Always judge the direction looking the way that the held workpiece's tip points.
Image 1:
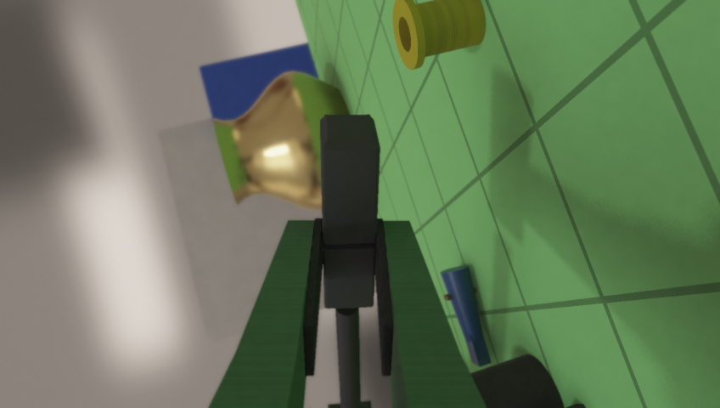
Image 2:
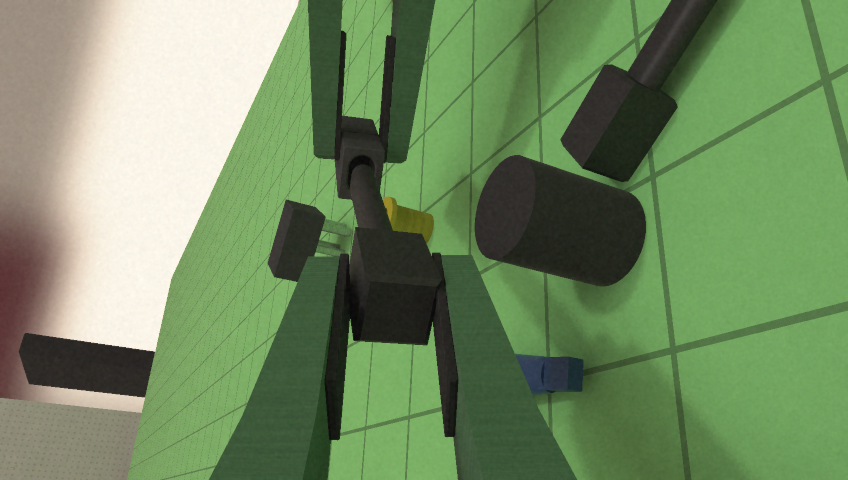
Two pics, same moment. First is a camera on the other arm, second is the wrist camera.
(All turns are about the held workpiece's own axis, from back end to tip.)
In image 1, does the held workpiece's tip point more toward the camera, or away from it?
toward
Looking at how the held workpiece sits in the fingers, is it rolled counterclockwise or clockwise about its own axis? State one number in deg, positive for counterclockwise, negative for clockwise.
-10
